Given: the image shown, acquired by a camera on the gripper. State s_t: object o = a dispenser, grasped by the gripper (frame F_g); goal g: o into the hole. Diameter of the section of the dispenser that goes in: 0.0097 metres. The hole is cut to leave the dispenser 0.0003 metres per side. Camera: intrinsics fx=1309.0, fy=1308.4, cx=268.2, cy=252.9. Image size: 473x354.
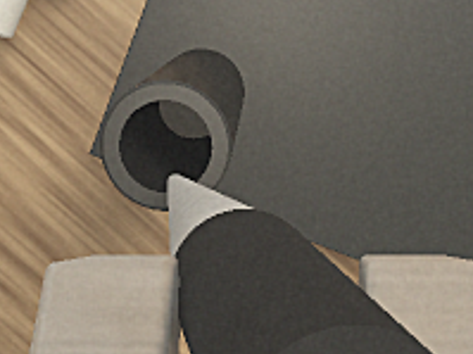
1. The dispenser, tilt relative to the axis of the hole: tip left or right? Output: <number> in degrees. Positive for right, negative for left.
-8.8
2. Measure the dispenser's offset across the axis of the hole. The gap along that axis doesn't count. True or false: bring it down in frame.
False
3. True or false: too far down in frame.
True
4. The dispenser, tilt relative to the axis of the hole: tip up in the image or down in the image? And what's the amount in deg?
1.1° down
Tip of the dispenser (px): [175, 183]
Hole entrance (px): [165, 146]
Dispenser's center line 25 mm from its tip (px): [198, 217]
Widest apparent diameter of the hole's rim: 94 px
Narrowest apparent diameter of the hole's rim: 91 px
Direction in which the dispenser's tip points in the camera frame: [-0.15, -0.18, 0.97]
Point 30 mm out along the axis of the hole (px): [139, 186]
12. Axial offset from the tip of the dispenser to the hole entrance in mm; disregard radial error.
Can't tell exactly from nearly end-on: probably 0 to 4 mm. A side view would help.
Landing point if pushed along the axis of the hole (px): [176, 181]
